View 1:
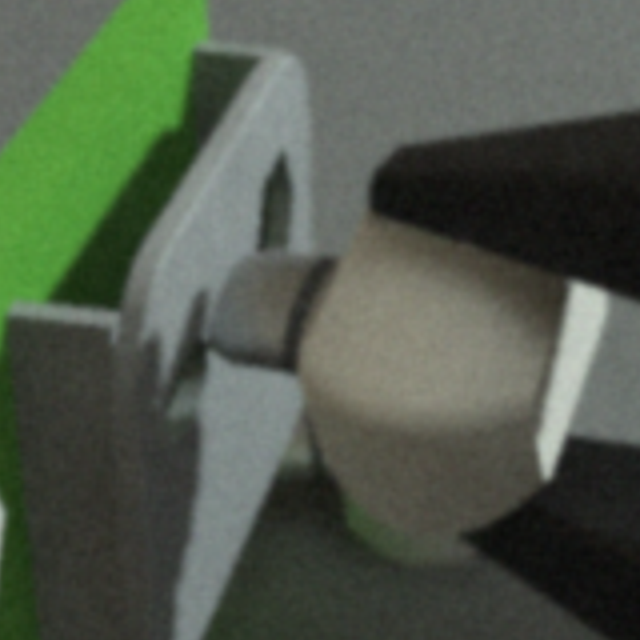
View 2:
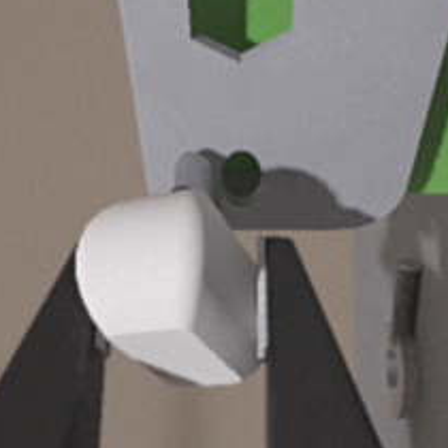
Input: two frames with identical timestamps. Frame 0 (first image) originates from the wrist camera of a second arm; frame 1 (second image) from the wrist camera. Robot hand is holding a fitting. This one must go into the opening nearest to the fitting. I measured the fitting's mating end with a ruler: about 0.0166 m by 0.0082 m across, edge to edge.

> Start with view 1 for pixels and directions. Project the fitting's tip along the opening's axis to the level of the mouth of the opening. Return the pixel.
(199, 299)
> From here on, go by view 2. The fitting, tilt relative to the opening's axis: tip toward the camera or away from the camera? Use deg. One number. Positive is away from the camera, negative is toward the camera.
-9
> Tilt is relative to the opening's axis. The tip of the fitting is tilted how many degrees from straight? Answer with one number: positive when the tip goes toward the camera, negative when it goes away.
+9°
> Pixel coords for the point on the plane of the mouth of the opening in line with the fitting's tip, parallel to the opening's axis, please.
(200, 159)
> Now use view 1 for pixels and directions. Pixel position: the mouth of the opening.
(188, 390)
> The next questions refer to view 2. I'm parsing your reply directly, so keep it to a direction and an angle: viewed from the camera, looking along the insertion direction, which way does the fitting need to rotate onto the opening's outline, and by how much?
clockwise 20°
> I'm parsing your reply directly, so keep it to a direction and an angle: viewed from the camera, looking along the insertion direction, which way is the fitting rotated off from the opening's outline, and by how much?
counterclockwise 20°
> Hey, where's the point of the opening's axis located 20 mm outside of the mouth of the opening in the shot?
(241, 250)
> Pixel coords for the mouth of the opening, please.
(241, 179)
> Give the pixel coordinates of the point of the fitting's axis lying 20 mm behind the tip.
(190, 254)
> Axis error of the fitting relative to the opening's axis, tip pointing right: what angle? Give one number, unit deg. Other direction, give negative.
3
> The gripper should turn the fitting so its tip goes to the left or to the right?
So the tip goes to the left.
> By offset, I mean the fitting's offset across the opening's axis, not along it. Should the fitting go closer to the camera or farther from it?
Farther
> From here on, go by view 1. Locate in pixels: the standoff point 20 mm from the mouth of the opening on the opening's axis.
(357, 410)
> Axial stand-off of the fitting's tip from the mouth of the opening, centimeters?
0.4 cm
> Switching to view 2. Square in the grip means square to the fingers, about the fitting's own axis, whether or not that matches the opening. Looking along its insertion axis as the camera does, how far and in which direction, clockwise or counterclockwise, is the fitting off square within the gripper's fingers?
It's 20° counterclockwise off square in the fingers.
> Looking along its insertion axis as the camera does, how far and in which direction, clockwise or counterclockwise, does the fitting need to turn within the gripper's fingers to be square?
It needs to turn 20° clockwise in the fingers.
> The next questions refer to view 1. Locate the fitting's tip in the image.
(229, 302)
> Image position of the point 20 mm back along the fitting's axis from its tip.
(391, 327)
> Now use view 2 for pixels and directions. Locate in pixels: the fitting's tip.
(199, 171)
